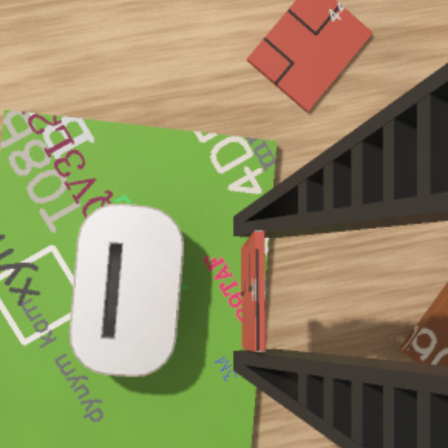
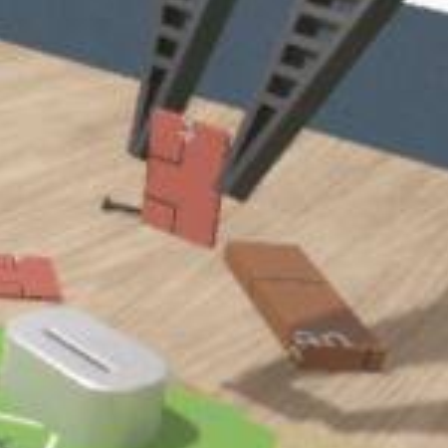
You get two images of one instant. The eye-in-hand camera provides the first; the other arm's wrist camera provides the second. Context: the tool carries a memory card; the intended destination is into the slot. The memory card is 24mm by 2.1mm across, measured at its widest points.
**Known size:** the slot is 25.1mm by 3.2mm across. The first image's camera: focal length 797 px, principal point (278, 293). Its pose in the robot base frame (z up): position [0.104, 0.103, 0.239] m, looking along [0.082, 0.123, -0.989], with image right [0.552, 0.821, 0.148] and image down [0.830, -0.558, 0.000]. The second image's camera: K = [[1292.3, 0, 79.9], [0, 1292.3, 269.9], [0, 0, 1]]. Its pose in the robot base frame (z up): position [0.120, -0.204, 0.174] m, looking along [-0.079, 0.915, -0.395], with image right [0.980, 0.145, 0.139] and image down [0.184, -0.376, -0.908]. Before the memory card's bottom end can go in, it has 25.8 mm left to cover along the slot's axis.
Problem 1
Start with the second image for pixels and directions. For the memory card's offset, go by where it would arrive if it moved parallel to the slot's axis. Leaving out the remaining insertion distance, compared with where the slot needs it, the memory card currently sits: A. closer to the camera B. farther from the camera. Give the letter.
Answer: B
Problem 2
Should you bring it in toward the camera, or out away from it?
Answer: In toward the camera
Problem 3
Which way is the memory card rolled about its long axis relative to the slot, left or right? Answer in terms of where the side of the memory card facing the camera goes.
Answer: right
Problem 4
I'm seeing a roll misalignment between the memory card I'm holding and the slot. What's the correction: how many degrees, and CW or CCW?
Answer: 4.9° CW
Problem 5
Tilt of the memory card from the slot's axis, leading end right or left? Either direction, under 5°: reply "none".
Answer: none
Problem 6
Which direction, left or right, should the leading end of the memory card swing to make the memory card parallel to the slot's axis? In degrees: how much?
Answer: left, 2.6°
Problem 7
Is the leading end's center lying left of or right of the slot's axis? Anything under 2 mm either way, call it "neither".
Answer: right
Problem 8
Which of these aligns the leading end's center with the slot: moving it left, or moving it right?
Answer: left
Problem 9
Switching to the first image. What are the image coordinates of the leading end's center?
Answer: (245, 297)
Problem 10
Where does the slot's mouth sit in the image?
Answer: (112, 290)
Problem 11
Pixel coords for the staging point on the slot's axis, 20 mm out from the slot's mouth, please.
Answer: (107, 290)
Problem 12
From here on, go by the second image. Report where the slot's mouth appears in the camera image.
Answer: (76, 349)
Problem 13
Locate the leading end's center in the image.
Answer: (176, 235)
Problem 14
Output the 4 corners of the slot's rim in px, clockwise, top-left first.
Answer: (40, 330), (49, 328), (114, 368), (105, 371)
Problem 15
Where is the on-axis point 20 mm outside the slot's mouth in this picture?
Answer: (87, 279)
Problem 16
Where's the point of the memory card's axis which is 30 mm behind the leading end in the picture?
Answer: (190, 127)
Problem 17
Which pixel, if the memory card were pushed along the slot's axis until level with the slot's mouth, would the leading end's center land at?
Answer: (160, 321)
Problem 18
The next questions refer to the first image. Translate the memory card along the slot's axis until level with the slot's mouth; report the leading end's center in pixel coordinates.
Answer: (235, 297)
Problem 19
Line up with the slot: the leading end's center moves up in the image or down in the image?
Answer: up
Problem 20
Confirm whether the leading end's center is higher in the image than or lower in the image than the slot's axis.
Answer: lower
